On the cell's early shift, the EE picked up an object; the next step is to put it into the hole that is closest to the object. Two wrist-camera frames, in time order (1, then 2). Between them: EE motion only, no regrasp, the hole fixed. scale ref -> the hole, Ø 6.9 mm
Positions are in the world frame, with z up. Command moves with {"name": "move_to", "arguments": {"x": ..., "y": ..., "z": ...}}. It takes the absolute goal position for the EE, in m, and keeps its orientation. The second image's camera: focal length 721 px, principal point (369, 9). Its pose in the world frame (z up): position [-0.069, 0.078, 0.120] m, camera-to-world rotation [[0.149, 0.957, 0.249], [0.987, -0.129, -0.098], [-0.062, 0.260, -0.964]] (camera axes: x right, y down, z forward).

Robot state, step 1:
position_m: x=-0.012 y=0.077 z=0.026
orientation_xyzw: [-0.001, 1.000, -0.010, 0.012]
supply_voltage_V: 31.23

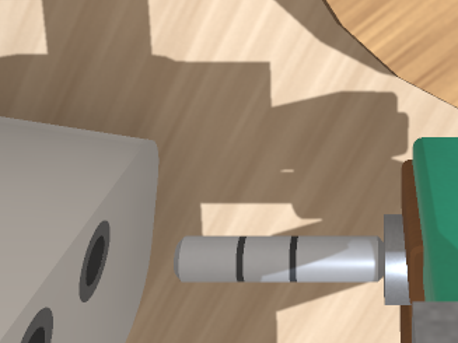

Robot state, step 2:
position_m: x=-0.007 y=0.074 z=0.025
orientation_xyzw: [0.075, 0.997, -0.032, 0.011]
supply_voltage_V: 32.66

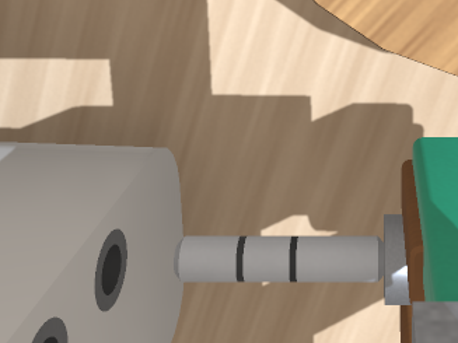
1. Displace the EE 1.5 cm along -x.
{"name": "move_to", "arguments": {"x": -0.022, "y": 0.074, "z": 0.025}}
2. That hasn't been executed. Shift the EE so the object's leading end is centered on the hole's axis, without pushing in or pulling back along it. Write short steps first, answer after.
Now at x=-0.007 y=0.074 z=0.025
Move by x=0.000 y=0.000 z=0.003
x: -0.007 + 0.000 = -0.007
y: 0.074 + 0.000 = 0.074
z: 0.025 + 0.003 = 0.028
=> {"name": "move_to", "arguments": {"x": -0.007, "y": 0.074, "z": 0.028}}
